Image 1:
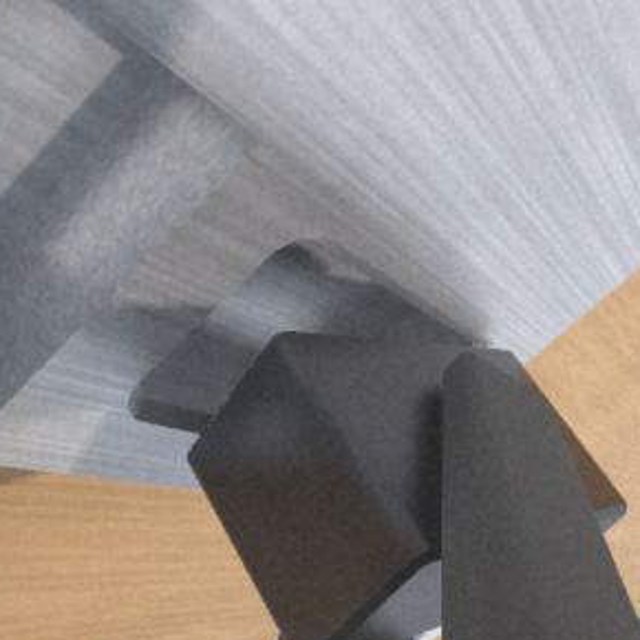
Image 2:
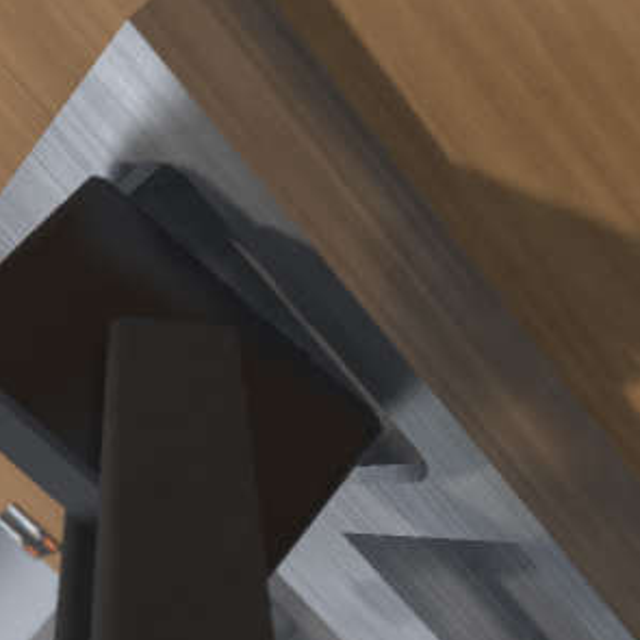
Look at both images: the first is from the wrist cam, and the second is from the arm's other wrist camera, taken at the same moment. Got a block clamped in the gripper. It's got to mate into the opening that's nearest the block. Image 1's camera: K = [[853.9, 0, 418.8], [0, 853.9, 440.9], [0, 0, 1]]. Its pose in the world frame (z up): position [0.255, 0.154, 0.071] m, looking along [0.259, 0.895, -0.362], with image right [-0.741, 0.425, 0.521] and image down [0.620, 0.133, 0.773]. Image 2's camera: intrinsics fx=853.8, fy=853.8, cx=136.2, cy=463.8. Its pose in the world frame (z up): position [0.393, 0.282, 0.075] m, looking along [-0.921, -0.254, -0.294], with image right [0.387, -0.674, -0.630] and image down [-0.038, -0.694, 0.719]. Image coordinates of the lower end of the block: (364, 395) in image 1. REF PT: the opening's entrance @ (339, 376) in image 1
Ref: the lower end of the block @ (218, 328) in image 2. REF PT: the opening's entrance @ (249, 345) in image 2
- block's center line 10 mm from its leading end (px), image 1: (401, 451)
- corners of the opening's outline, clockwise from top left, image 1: (130, 406), (301, 241), (485, 356), (363, 460)
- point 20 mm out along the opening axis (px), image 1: (416, 494)
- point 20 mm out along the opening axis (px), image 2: (162, 445)
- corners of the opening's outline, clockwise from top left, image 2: (88, 229), (164, 164), (426, 472), (311, 477)
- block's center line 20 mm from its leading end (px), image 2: (127, 429)
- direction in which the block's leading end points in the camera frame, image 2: [0.63, -0.72, 0.29]
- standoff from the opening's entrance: 2 mm
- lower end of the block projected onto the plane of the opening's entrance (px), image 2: (226, 319)
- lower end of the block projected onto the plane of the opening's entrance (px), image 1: (357, 384)
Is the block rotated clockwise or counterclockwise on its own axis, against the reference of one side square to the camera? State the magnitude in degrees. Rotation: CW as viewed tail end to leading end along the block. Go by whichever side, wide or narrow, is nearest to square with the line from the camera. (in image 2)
counterclockwise, 2°
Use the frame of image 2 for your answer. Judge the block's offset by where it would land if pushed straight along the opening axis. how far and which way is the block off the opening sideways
5 mm left
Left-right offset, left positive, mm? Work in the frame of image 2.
5 mm
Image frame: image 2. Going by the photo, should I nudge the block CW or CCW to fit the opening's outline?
Nudge it 16° CW.
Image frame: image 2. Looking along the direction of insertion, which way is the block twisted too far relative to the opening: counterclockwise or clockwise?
counterclockwise
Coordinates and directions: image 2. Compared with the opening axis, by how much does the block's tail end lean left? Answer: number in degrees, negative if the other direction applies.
0
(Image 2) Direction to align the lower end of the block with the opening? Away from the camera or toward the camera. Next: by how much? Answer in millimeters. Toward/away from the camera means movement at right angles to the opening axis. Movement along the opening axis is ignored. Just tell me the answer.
away, 1 mm
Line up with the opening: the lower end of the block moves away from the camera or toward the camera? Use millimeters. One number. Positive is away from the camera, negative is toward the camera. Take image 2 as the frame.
1
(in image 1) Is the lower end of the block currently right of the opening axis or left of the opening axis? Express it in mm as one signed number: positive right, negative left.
1
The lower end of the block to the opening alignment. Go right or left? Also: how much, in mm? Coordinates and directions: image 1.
left, 1 mm
